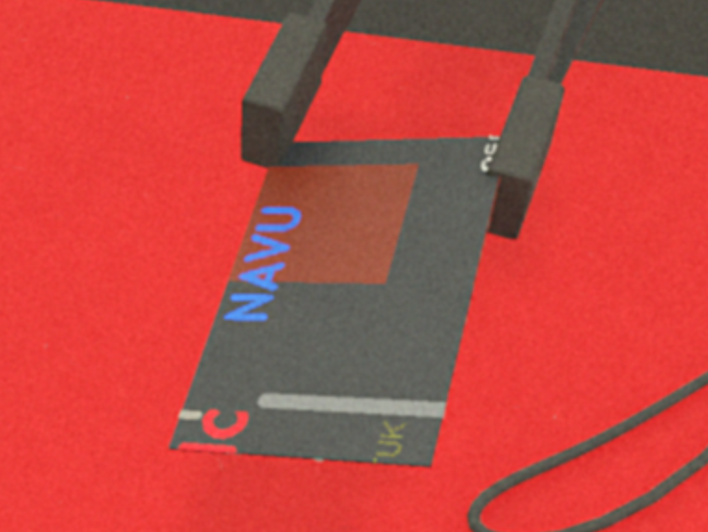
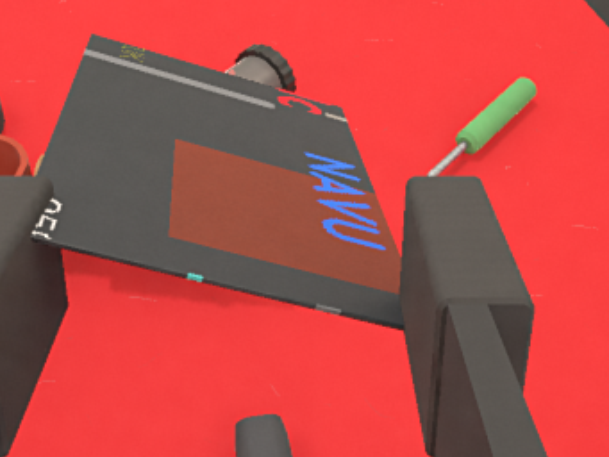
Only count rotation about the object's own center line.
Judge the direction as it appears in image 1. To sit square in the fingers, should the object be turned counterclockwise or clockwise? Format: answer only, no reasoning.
clockwise
